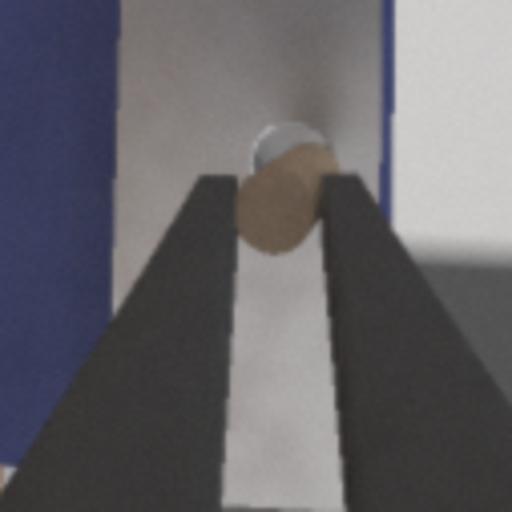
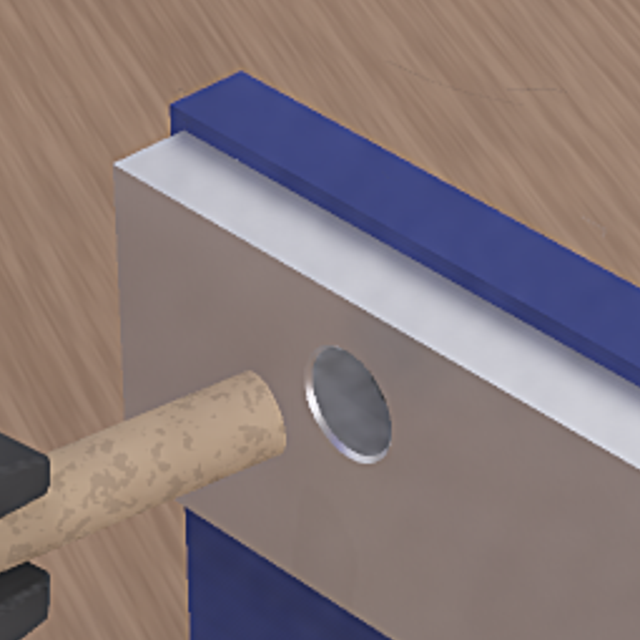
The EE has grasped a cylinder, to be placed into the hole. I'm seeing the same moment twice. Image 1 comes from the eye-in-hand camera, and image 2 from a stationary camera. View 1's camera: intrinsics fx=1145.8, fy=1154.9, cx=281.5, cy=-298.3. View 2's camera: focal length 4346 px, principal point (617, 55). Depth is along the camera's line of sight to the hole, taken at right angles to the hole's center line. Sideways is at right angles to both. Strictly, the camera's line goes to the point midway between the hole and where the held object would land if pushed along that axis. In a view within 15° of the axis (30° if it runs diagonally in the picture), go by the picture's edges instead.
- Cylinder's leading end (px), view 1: (309, 176)
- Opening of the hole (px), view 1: (292, 166)
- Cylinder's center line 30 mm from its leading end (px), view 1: (277, 206)
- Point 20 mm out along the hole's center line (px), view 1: (282, 219)
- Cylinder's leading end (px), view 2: (263, 412)
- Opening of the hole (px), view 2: (347, 404)
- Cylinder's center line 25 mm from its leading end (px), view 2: (28, 510)
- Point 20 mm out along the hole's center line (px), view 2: (190, 490)
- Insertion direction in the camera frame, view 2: [0.70, -0.35, 0.63]
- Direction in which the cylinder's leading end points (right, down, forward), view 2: [0.83, -0.32, 0.46]
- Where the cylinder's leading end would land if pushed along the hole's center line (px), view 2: (335, 374)
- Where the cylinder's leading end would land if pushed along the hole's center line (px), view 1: (312, 154)
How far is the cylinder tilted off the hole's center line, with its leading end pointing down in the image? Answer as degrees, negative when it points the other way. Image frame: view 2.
5.3
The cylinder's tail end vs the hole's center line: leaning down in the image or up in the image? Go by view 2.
Up
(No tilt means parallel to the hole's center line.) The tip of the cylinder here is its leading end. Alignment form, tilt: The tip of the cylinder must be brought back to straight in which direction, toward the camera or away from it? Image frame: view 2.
The tip must be brought back 11.5° away from the camera.
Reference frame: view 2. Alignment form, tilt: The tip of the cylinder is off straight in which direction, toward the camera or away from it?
The tip is off straight by 11.5° toward the camera.
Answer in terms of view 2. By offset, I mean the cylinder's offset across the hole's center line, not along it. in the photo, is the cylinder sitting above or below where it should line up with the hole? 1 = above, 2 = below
1
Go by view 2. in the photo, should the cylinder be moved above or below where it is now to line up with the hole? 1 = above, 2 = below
2
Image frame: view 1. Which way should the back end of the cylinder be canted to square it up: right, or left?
It should be canted right.
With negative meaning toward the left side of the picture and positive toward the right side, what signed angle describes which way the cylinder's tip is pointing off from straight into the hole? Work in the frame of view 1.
+5.7°
